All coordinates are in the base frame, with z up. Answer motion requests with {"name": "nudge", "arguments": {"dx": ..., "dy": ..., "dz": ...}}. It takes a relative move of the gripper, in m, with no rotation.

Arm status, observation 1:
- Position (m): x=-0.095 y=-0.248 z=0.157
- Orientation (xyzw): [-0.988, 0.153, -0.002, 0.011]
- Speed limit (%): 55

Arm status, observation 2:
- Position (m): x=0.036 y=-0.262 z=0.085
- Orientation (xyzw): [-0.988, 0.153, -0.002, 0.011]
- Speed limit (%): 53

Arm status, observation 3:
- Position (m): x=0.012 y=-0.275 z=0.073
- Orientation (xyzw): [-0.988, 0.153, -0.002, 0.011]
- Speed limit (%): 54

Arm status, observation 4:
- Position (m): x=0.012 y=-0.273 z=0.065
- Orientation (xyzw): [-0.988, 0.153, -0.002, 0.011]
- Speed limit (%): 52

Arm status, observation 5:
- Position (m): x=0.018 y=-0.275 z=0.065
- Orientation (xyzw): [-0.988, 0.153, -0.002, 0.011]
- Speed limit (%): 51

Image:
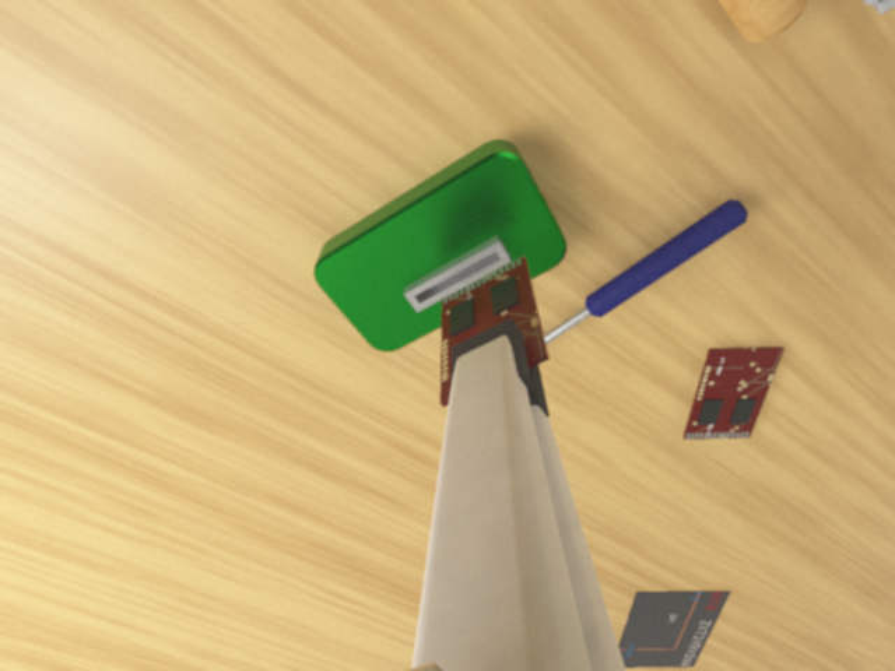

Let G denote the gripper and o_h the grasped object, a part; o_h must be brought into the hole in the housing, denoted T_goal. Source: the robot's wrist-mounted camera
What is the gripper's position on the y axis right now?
-0.275 m

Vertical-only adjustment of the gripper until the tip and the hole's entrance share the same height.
{"name": "nudge", "arguments": {"dx": 0.000, "dy": 0.000, "dz": -0.008}}

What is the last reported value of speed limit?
51%

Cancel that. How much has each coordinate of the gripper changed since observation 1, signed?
x=0.113 y=-0.027 z=-0.092
